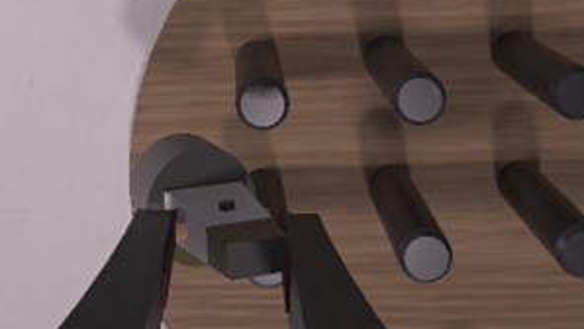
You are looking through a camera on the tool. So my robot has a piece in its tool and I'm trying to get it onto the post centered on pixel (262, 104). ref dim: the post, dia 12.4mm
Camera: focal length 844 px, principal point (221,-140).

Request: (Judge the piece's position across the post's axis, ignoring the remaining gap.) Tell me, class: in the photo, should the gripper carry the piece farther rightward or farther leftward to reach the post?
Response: It should carry it farther rightward.

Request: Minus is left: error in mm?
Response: -17.3 mm

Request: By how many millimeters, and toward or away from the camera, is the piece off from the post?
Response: 14.4 mm away from the camera.

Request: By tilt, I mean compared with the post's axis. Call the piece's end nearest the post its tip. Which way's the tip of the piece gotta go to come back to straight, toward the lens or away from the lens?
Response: Toward

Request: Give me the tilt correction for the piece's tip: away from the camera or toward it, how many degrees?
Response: Toward the camera, 8.6°

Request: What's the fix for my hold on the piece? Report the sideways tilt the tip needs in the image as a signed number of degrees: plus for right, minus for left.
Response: 16.9°
